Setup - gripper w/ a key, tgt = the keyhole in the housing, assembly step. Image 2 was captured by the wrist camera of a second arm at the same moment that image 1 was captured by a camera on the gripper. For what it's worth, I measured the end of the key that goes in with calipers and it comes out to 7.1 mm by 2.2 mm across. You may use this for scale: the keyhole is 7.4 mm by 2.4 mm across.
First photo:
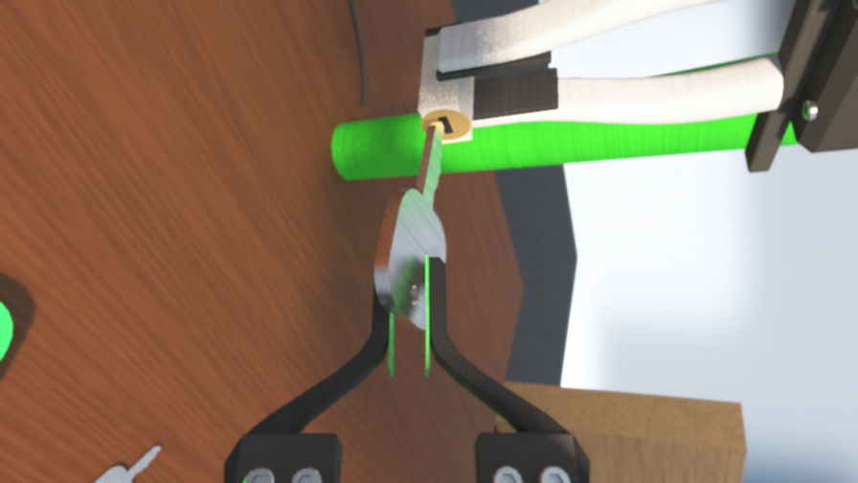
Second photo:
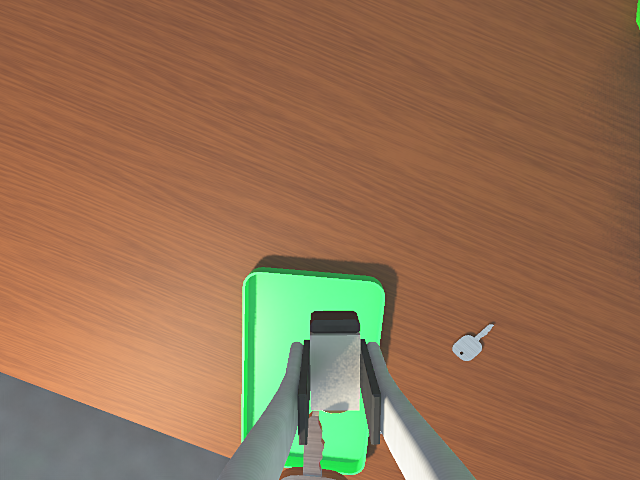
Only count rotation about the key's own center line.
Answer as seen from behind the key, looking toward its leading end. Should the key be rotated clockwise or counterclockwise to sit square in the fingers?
Clockwise
